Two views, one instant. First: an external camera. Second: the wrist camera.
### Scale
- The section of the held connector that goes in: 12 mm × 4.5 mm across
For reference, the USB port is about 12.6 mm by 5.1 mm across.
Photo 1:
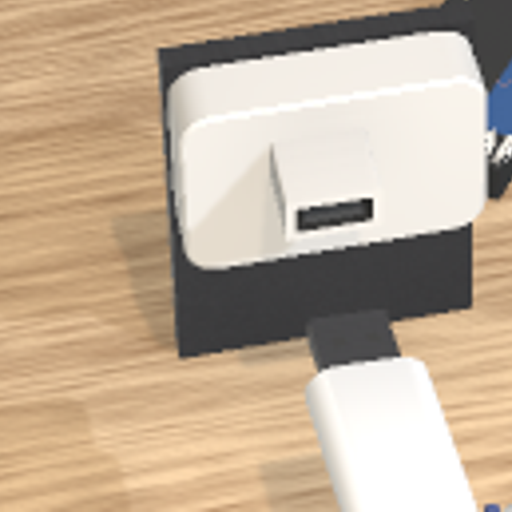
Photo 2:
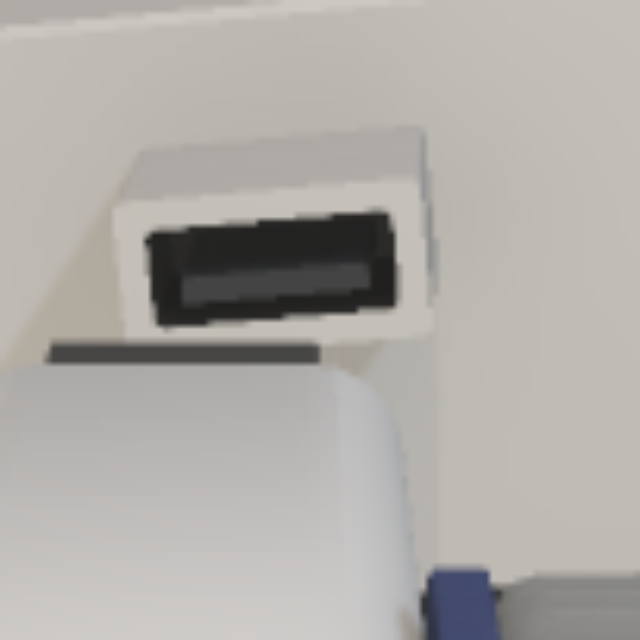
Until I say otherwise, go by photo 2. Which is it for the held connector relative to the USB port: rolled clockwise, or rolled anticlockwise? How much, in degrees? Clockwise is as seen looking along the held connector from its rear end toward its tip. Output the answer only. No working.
Clockwise, 6°

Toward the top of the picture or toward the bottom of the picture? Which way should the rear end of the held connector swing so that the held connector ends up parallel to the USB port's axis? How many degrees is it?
Down, 1°

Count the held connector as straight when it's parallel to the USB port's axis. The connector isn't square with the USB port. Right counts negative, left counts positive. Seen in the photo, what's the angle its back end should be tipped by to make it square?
3°

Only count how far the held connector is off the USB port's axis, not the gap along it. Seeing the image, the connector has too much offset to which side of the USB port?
The left

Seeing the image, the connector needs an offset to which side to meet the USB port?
The right

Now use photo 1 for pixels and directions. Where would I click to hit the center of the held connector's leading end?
(345, 323)

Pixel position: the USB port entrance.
(334, 215)

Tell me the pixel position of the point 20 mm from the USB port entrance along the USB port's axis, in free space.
(359, 306)

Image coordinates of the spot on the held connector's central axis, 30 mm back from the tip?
(395, 470)

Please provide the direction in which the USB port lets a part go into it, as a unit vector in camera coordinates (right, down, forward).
[-0.26, -0.55, 0.80]

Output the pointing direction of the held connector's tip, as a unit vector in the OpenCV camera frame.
[-0.31, -0.53, 0.79]

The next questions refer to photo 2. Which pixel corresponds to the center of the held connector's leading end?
(184, 388)

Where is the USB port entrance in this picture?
(272, 269)

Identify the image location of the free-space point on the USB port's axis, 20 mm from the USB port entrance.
(247, 369)

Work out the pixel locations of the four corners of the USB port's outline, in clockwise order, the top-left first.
(143, 231), (391, 209), (401, 308), (155, 329)

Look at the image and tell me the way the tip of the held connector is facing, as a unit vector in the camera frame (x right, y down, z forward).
[0.00, -0.31, 0.95]

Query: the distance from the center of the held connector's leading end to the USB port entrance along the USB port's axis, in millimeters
23 mm

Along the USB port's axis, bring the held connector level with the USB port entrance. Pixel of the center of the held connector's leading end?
(220, 272)

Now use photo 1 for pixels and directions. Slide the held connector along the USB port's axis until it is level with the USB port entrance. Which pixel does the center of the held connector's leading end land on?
(318, 217)

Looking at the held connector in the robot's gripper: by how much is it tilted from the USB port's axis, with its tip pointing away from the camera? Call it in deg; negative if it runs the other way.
0
